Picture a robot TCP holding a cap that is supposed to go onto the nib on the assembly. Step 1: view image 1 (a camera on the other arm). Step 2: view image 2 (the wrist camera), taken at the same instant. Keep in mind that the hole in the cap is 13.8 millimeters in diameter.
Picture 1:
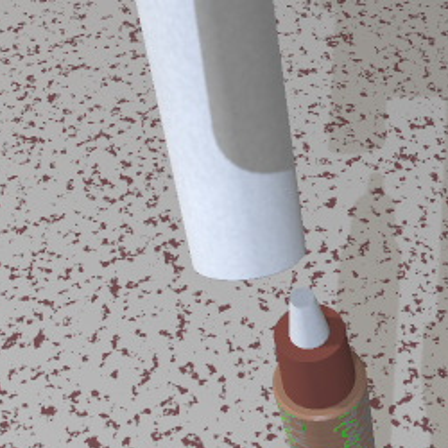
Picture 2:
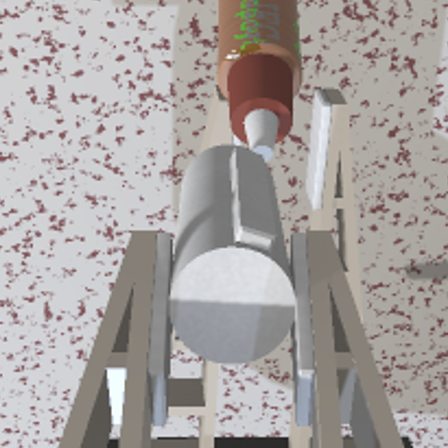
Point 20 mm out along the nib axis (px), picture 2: (264, 229)

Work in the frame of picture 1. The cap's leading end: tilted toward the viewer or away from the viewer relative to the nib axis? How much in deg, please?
25° toward
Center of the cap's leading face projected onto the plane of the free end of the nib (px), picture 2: (228, 152)
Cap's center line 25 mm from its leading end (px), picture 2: (229, 233)
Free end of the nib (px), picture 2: (262, 153)
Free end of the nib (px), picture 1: (302, 297)
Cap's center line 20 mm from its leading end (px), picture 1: (224, 114)
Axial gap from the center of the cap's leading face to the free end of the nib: 10.0 mm

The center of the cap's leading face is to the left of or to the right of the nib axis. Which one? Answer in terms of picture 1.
Left
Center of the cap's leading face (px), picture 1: (249, 257)
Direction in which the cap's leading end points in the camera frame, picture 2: [-0.01, -0.29, 0.96]
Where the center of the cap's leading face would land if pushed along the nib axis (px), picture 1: (261, 300)
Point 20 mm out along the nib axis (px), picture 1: (282, 203)
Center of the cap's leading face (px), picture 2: (228, 188)

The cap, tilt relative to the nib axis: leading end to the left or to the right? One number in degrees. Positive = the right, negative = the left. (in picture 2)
-1

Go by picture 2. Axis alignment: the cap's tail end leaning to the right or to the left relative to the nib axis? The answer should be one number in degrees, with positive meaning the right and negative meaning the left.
1
